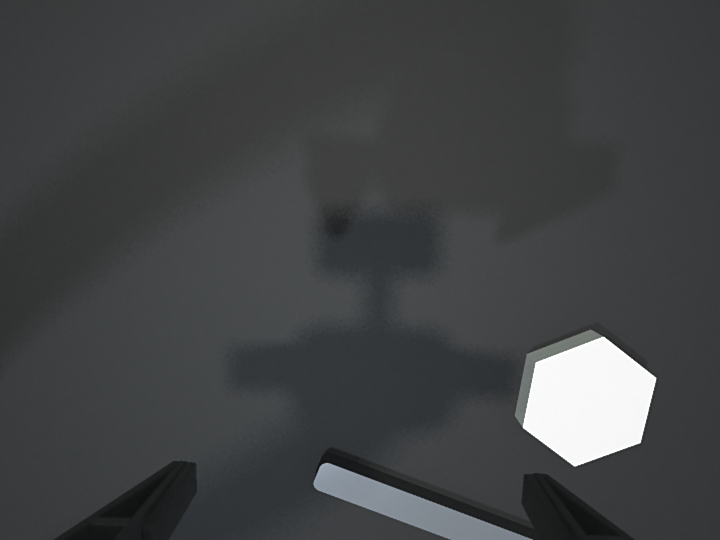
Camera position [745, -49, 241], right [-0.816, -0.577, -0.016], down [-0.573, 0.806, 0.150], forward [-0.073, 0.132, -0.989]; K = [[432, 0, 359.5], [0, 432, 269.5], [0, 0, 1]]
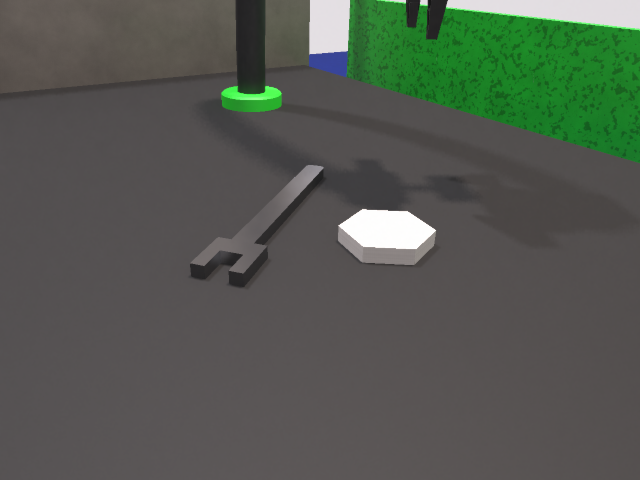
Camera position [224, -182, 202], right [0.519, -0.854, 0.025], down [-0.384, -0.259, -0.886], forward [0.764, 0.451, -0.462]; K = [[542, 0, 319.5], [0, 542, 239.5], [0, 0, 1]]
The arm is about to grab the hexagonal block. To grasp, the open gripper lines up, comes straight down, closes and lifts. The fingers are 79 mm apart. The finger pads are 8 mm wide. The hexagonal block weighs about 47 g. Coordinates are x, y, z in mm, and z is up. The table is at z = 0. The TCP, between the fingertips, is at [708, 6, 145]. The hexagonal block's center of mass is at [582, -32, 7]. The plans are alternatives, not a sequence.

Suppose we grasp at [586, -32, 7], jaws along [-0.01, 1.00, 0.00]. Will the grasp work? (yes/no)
yes

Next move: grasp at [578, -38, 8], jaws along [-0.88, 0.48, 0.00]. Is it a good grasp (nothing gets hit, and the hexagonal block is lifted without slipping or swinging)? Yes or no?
Yes

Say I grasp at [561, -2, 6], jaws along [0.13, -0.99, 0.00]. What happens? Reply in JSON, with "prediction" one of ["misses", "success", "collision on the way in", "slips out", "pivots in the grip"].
{"prediction": "collision on the way in"}
